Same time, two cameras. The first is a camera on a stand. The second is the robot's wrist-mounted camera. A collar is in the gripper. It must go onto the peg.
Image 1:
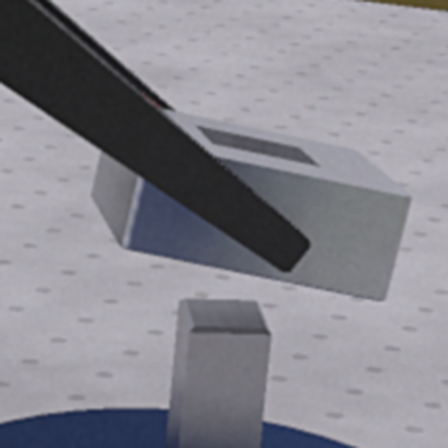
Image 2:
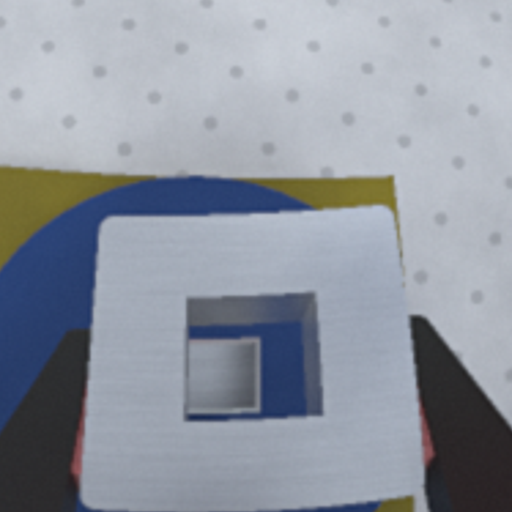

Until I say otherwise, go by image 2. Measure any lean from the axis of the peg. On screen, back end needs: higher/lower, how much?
Lower, 10°
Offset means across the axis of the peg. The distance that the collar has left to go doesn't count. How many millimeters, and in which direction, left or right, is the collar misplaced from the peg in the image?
1.9 mm, right
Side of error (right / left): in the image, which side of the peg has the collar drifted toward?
Right
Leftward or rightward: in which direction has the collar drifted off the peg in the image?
Rightward
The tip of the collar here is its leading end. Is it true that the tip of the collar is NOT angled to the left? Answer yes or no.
yes
